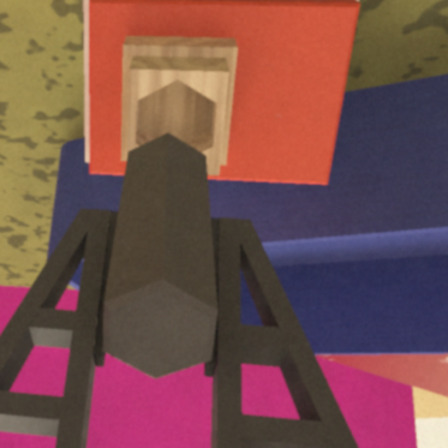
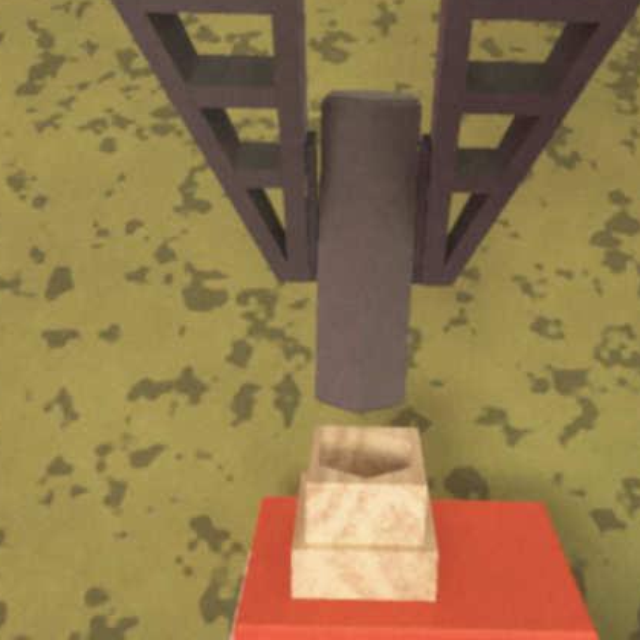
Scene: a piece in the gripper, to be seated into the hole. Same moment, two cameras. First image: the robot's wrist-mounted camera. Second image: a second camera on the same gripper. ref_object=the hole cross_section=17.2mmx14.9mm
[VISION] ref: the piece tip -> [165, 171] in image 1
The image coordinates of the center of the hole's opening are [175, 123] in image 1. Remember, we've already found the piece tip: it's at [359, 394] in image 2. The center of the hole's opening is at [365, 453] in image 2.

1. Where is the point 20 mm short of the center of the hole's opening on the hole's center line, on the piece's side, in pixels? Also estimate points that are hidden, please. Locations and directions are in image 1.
[173, 164]

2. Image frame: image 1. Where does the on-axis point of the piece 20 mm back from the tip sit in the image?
[163, 228]

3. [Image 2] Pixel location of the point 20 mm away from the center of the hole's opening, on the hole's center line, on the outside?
[369, 336]

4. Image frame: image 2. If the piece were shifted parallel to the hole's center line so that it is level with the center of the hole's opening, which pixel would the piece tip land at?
[358, 466]

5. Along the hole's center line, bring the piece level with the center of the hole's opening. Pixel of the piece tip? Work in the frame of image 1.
[167, 146]

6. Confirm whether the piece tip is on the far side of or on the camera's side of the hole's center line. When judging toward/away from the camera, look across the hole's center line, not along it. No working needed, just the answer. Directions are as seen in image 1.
Far side

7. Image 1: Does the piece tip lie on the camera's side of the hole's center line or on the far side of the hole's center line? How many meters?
0.0046 m to the far side

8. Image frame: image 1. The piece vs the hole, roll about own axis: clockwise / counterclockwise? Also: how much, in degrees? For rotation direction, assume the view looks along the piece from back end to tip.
1° clockwise

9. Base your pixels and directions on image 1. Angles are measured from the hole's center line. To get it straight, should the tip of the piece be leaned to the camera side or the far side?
Lean it 3° to the far side.

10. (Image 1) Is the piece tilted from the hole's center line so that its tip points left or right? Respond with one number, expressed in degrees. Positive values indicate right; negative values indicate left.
-1

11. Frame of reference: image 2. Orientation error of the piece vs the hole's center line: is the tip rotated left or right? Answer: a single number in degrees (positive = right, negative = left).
-1

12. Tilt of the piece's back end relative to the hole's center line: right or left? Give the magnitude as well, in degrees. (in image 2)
1° right
